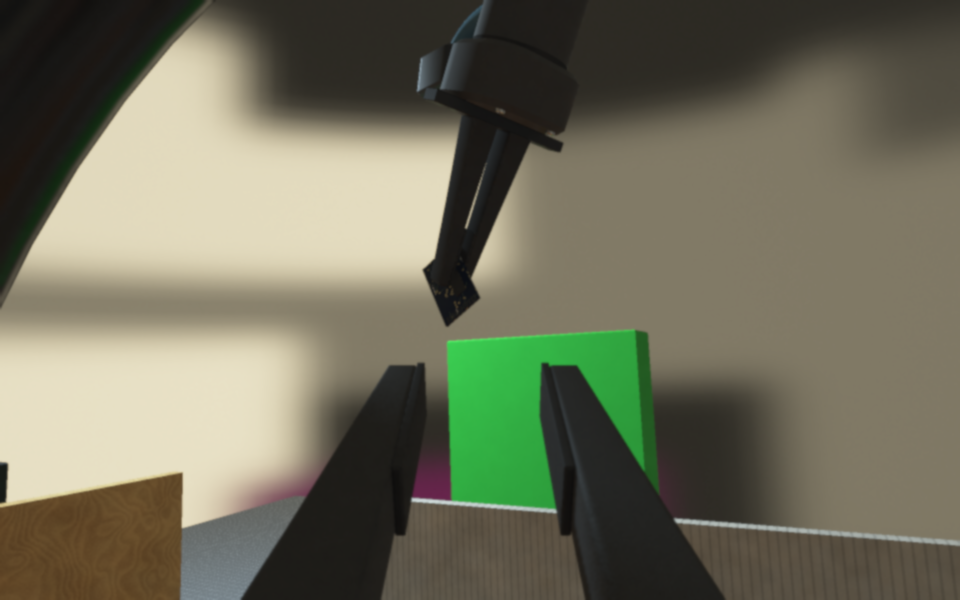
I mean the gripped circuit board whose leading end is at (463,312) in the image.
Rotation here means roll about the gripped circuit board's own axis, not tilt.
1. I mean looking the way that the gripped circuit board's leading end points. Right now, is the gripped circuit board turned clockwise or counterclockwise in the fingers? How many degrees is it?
15° counterclockwise
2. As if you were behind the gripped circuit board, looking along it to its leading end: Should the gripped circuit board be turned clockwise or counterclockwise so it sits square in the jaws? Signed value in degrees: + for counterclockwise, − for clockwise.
-15
